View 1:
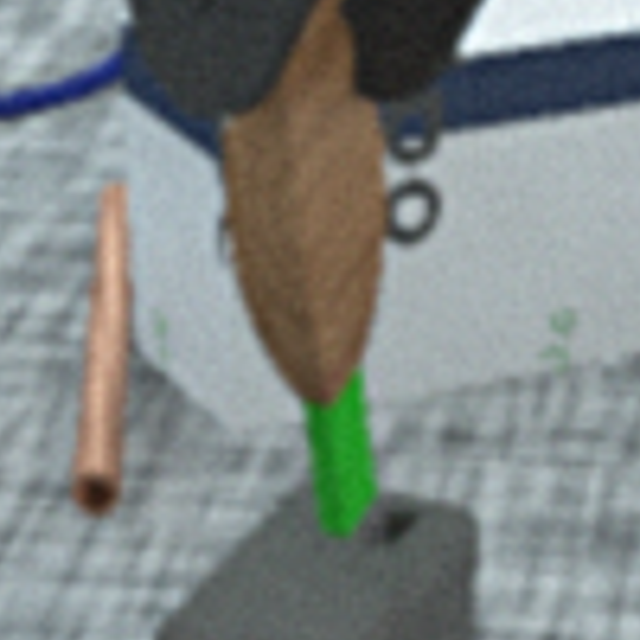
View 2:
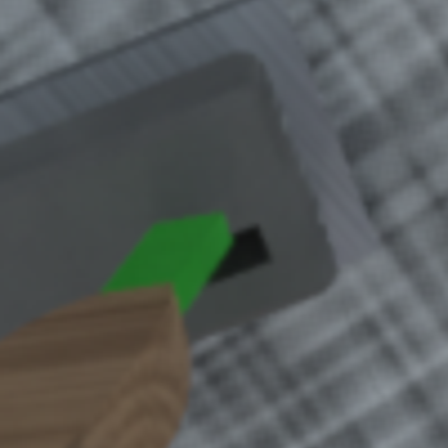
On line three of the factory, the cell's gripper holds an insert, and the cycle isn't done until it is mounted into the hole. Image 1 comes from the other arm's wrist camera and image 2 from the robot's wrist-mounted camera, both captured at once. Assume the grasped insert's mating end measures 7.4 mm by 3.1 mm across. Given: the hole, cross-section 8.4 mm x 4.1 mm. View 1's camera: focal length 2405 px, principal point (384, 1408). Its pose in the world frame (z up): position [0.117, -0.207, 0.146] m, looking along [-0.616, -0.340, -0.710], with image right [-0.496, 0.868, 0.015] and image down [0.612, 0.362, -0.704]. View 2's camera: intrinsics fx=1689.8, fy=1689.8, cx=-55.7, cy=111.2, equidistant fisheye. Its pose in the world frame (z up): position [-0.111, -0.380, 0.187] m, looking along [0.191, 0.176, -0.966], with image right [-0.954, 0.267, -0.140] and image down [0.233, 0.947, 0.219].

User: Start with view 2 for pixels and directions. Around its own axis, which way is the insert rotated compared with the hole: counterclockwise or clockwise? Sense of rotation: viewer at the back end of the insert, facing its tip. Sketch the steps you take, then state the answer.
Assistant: Across its tip, its midline runs from (189, 216) to (198, 246)
Matched to the hole, that would run from (187, 217) to (199, 245)
So it's rolled about 6° clockwise
Answer: clockwise
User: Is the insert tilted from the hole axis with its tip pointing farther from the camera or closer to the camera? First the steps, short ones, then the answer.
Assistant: Tip at (193, 231)
30 mm back along its center line: (88, 373)
If it were straight, that would be at (194, 338)
The difference has a component of 38.4 px farther from the camera
At about 11.45 px/mm, that's 38.4 / 11.45 = 3.4 mm
Its back end leans asin(3.4 / 30) = 7° that way, so its tip points closer to the camera
Answer: closer
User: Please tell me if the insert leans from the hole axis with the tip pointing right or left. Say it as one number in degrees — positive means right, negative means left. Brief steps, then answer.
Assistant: Tip at (193, 231)
30 mm back along its center line: (88, 373)
If it were straight, that would be at (194, 338)
The difference has a component of 107.8 px left
At about 12.26 px/mm, that's 107.8 / 12.26 = 8.8 mm
Its back end leans asin(8.8 / 30) = 17° that way, so its tip points right
Answer: 17
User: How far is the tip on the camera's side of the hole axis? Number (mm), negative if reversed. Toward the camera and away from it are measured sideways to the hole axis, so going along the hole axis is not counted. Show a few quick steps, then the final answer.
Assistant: View 2: tip at (193, 231), hole at (226, 257)
View 1: tip at (349, 513), hole at (390, 526)
Let g be the gap along the axis, d the offset away from view 2's camera, and s the offset to the right in view 2
s ≈ -3.1 mm
In view 2 it looks -2.8 mm out along the axis: 0.3 g + 0.95 d + 0.03 s = -2.8
In view 1 it looks 1.3 mm out along the axis: 0.91 g - 0.28 d + 0.32 s = 1.3
Solving: g = 1.5 mm, d = -3.3 mm
Answer: 3.3
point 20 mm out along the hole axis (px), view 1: (394, 339)
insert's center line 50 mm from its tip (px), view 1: (290, 73)
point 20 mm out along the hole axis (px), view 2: (230, 326)
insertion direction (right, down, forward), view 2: [0.14, -0.22, 0.97]
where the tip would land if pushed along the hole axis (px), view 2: (193, 226)
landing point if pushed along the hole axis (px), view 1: (349, 526)
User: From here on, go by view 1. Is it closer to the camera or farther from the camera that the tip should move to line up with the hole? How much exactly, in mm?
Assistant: farther, 0.1 mm
